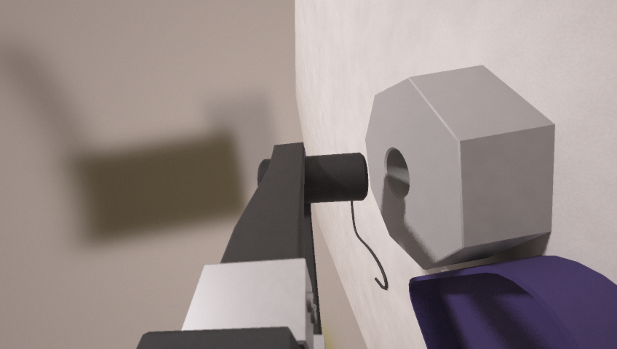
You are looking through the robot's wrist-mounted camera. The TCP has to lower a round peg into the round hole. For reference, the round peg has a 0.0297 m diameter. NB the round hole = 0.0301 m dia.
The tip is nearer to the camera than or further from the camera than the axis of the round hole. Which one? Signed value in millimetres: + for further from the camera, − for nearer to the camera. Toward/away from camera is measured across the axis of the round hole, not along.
1.2
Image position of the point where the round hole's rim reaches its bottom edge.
[400, 197]
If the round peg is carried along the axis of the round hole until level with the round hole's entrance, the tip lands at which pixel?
[394, 170]
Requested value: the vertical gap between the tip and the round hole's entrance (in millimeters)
19.2 mm
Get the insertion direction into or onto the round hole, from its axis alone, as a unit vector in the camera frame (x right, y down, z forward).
[0.98, -0.17, 0.03]
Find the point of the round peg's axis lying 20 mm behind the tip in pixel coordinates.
[331, 178]
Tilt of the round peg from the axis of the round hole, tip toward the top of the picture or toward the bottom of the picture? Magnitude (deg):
Down, 7°
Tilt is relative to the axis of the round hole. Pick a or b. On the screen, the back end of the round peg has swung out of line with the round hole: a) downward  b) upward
b
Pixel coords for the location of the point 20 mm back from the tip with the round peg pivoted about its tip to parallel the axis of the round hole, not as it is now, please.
[332, 181]
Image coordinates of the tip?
[364, 176]
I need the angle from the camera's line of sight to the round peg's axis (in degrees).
80°
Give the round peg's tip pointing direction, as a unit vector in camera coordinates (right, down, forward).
[0.99, -0.06, -0.09]
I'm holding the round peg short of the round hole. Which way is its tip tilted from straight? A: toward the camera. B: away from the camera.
A
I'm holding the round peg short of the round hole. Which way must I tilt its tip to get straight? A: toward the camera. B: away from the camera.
B
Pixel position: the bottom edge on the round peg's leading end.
[365, 196]
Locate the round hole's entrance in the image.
[395, 173]
